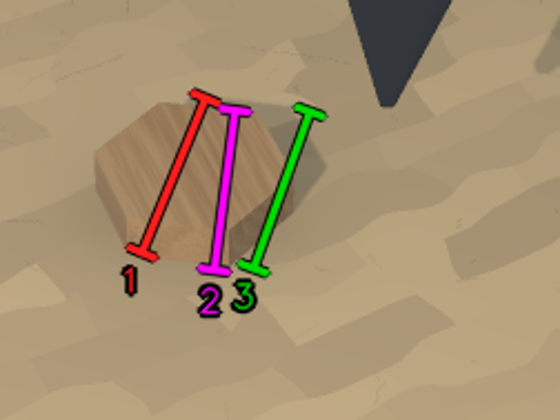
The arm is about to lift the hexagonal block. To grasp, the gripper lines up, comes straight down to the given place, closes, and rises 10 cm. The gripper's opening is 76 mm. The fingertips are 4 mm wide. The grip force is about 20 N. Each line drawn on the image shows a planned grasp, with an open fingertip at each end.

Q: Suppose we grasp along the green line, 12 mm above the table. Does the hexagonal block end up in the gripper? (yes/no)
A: no
